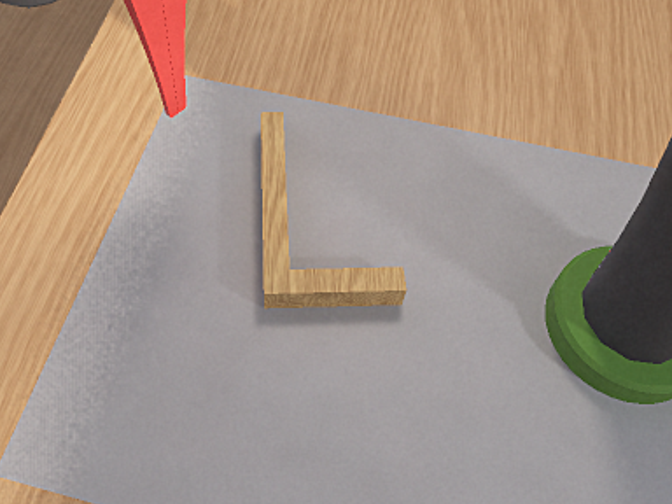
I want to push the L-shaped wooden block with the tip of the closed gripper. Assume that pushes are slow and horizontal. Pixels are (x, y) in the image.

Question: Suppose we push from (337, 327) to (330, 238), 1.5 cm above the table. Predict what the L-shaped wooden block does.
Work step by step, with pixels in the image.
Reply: In the image, it goes mostly up.
The center of mass is at (296, 229). Projected to the push's height, it's at (297, 225).
The push's line passes right of the center of mass.
Pushing up, right of the center of mass, turns it counterclockwise.
Answer: It slides, and turns counterclockwise by about 15° (seen from above).
